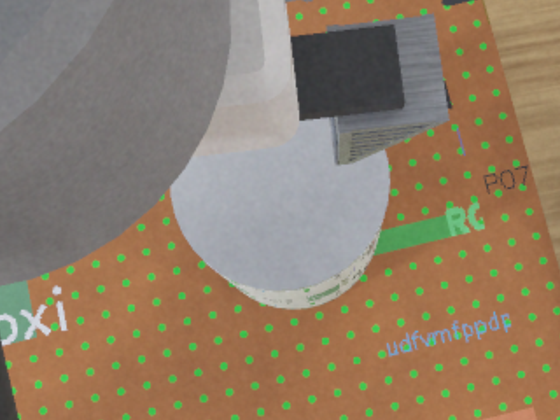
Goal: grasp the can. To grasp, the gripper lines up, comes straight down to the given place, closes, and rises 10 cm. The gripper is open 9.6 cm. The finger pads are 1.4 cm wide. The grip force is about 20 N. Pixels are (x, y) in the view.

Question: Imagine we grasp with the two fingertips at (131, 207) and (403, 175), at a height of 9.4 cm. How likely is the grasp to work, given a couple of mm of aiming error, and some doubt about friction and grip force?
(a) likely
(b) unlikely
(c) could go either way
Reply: a
